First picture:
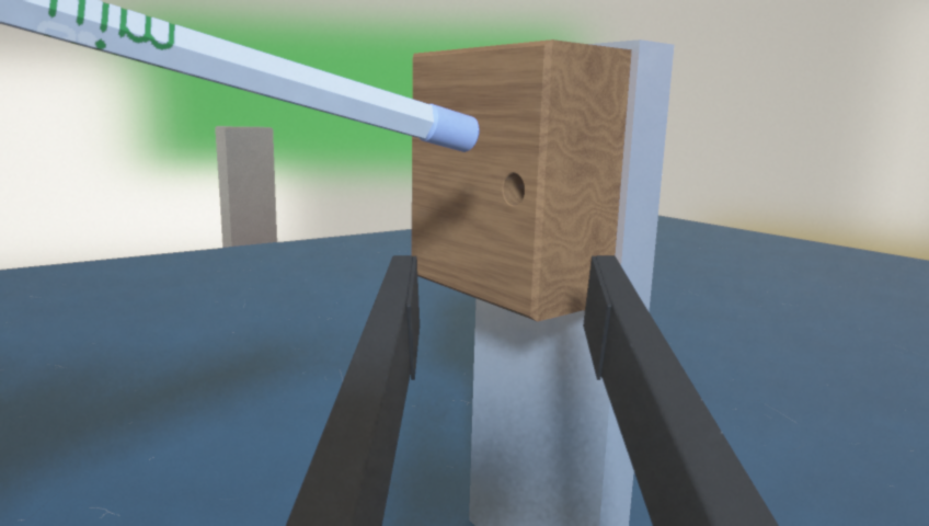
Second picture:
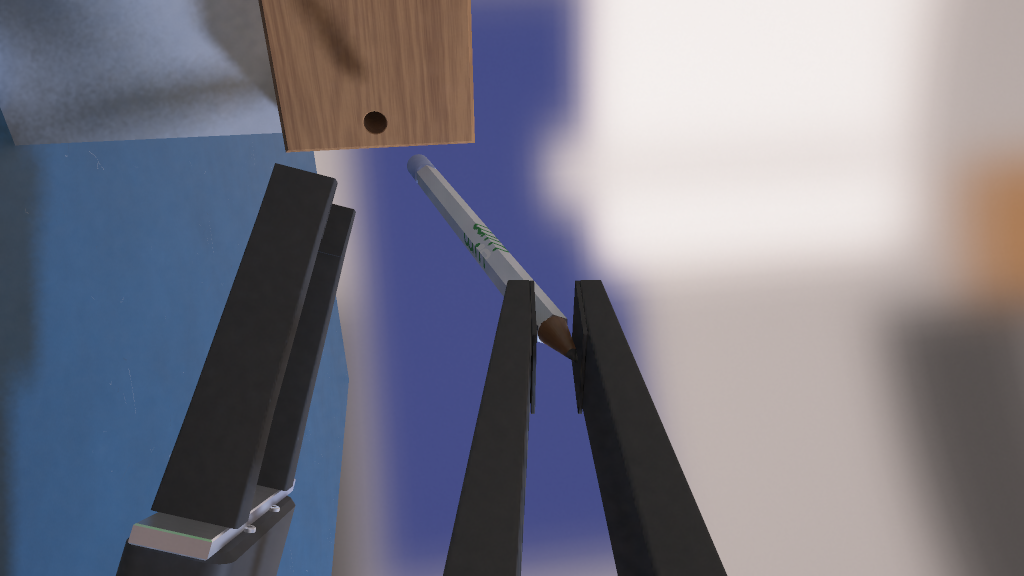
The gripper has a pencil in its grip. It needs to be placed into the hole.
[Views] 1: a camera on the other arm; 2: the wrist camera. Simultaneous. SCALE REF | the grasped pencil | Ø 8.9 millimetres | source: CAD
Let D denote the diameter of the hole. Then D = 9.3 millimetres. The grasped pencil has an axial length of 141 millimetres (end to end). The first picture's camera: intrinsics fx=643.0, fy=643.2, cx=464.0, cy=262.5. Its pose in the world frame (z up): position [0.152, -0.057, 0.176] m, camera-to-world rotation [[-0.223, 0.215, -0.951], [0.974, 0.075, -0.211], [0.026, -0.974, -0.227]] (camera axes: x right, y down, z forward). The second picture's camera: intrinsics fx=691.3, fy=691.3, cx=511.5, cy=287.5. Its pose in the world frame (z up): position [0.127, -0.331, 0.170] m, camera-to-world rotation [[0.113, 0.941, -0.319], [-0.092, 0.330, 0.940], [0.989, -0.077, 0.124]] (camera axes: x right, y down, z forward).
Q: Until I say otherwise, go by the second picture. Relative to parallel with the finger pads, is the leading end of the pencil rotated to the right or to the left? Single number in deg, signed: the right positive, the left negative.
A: -21.3
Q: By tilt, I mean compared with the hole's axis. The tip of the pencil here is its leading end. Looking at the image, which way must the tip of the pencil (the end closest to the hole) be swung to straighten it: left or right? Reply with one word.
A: right
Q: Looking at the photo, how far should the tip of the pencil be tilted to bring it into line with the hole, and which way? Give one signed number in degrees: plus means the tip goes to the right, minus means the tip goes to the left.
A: 12.7°
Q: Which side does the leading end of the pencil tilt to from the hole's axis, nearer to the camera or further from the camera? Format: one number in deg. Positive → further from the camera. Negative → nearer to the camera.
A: 3.4
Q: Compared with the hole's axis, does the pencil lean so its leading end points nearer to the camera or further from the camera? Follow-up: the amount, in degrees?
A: further, 3.4 degrees
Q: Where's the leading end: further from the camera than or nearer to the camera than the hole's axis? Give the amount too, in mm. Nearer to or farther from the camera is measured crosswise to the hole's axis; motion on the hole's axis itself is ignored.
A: further, 8.3 mm
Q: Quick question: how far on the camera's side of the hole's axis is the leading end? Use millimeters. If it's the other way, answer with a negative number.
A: -8.3
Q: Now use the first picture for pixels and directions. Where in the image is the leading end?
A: [470, 135]
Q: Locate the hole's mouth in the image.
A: [513, 189]
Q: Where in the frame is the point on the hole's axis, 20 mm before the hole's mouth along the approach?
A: [458, 193]
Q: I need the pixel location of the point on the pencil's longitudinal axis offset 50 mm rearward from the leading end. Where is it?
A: [277, 78]
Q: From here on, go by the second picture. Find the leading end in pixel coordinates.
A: [417, 164]
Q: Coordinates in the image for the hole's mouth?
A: [375, 122]
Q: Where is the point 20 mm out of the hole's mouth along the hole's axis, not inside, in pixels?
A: [373, 139]
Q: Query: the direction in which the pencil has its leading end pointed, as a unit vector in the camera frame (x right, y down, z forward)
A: [-0.36, -0.45, 0.81]
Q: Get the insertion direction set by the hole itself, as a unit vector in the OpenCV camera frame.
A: [-0.15, -0.52, 0.84]
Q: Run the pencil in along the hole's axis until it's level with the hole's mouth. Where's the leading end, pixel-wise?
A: [415, 143]
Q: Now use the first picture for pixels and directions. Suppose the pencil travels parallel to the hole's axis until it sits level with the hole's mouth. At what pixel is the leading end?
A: [539, 135]
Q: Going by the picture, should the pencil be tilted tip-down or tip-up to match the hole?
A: tip-up
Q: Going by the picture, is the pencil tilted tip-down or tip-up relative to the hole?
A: tip-down
